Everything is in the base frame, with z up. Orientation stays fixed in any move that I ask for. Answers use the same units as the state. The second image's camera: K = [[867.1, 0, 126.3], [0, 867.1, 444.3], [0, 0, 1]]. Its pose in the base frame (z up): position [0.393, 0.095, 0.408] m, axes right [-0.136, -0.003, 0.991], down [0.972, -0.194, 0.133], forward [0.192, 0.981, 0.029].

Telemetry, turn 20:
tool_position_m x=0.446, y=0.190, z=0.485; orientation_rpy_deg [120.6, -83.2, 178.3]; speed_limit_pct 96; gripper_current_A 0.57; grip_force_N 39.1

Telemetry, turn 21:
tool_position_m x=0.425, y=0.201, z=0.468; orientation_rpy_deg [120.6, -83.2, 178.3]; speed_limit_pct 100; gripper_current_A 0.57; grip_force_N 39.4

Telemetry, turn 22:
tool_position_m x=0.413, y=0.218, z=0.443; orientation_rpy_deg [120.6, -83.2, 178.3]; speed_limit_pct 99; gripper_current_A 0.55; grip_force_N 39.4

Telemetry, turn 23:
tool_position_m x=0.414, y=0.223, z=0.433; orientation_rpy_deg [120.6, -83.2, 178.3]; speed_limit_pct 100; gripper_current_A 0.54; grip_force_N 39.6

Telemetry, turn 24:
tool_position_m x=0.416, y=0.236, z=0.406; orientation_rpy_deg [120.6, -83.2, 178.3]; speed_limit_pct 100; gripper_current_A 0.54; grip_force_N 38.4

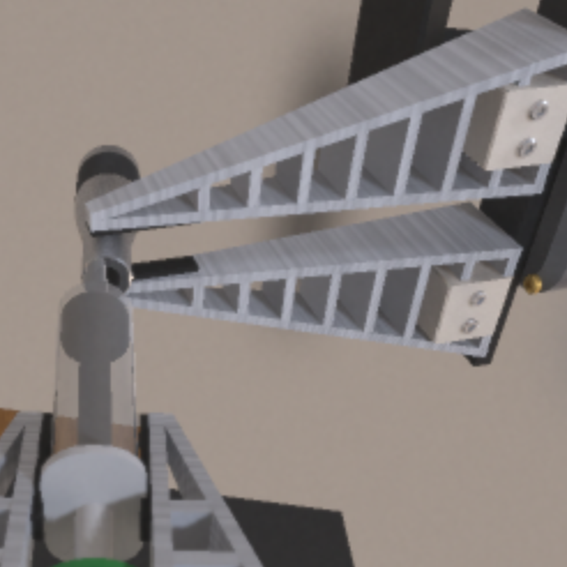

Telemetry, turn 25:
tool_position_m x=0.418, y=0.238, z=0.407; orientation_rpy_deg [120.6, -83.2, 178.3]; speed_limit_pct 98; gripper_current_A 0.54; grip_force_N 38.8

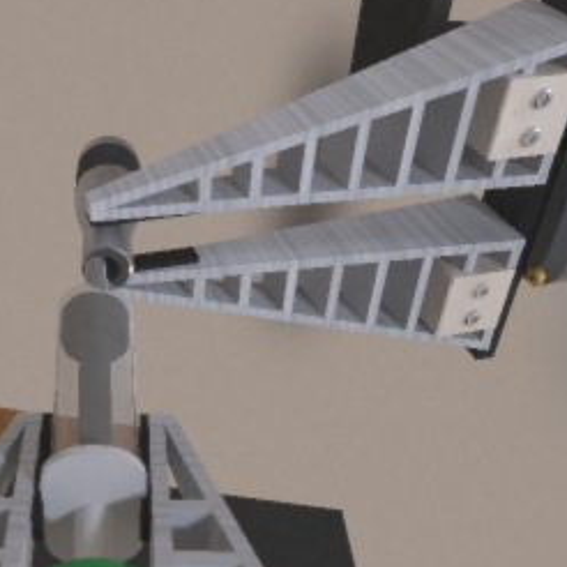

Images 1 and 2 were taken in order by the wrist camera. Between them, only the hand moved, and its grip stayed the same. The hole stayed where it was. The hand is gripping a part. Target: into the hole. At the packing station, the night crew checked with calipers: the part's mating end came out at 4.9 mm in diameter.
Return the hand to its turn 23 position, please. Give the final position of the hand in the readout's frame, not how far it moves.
x=0.414, y=0.223, z=0.433
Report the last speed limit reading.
98%
